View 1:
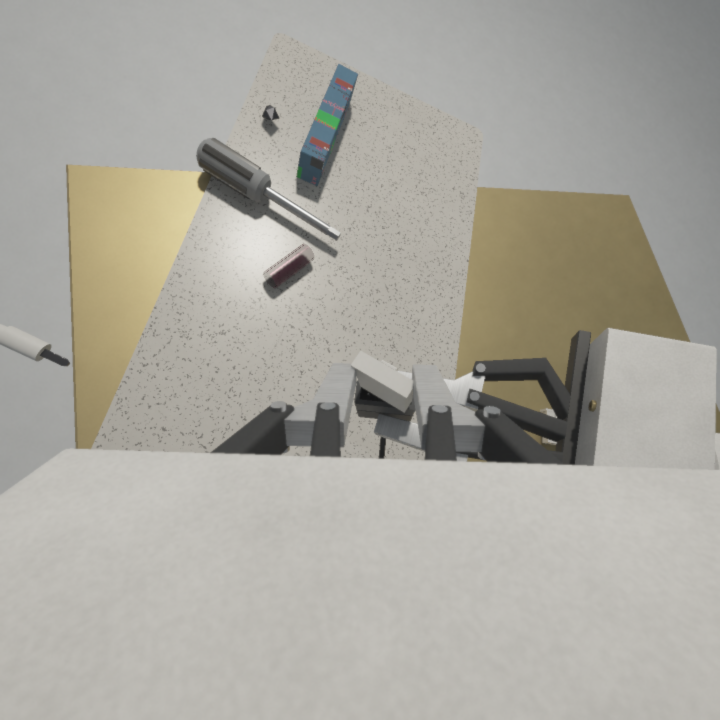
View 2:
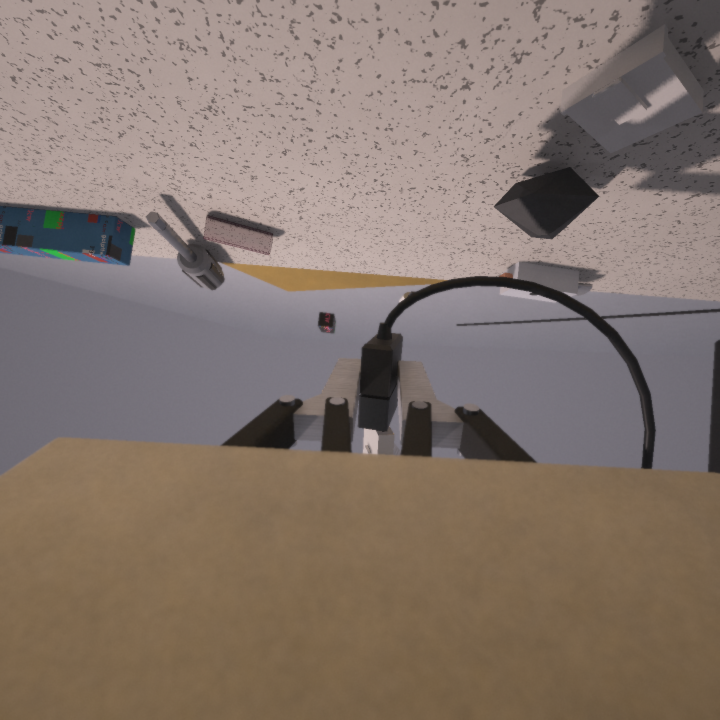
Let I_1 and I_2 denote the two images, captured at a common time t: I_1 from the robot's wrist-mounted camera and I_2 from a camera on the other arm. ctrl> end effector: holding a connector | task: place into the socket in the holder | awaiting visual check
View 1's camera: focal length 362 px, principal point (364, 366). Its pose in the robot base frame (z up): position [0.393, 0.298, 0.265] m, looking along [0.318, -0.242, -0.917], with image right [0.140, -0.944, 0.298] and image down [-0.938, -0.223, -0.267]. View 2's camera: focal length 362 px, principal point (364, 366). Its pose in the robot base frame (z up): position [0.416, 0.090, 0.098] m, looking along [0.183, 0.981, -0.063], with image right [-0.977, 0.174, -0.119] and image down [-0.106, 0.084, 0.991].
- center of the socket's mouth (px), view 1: (386, 394)
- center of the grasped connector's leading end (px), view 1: (385, 393)
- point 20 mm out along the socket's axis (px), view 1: (386, 382)
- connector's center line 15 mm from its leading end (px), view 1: (384, 384)
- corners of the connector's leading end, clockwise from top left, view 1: (368, 374), (412, 400), (404, 412), (360, 386)
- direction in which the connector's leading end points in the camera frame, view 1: [0.09, 0.33, 0.94]
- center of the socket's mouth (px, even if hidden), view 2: (379, 415)
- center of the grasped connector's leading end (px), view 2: (378, 420)
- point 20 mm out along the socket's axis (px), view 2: (376, 457)
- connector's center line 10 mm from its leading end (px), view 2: (377, 441)
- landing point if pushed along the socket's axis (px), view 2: (379, 415)
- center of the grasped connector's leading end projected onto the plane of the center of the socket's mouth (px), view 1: (385, 394)

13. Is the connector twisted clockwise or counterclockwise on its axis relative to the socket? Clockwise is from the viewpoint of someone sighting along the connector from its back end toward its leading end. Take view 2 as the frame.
clockwise

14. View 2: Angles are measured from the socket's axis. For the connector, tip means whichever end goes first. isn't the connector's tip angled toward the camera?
yes

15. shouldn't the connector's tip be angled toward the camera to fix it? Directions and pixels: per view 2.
no

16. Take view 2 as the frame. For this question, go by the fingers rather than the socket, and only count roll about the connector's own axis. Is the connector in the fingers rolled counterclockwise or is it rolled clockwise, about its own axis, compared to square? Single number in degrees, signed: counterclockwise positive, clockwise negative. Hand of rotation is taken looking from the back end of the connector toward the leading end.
-31
